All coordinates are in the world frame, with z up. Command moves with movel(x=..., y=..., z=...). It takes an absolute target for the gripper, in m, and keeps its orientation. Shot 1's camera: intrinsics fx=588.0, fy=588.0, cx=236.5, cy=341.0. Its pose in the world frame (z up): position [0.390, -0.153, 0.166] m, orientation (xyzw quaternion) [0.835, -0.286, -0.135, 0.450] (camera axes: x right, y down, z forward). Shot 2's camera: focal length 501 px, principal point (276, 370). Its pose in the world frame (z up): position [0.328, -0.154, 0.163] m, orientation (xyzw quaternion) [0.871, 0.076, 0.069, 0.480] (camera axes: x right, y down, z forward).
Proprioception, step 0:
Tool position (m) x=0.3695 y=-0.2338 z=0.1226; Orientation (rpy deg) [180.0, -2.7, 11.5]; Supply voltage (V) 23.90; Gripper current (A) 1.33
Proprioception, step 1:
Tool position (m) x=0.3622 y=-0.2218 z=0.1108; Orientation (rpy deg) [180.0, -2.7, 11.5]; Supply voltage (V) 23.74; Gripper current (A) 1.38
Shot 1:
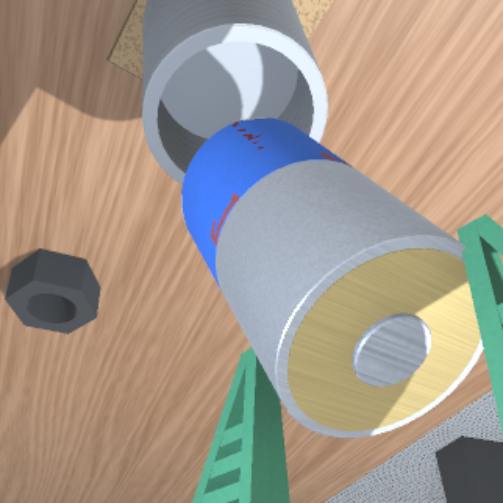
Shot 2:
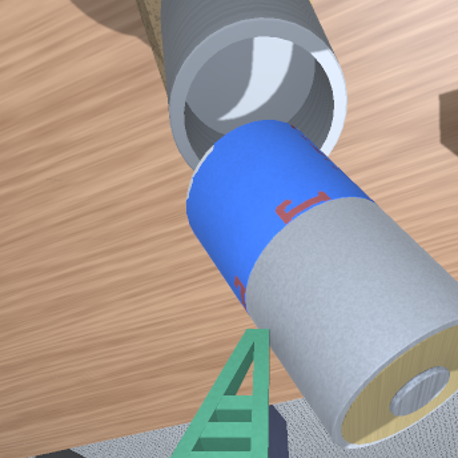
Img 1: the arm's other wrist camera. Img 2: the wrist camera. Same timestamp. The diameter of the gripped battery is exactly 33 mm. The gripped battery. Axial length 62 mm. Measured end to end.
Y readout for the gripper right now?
-0.2218 m
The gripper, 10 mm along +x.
movel(x=0.3722, y=-0.2218, z=0.1108)
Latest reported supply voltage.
23.74 V
